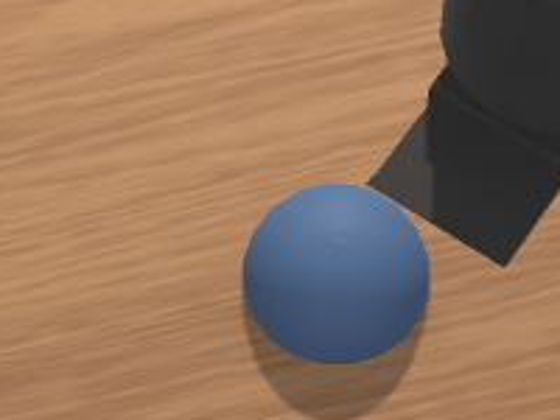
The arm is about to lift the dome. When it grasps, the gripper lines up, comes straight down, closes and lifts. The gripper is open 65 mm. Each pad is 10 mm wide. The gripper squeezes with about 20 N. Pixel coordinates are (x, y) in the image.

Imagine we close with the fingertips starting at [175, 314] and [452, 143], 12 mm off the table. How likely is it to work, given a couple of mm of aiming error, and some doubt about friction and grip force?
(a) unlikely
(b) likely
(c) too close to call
c
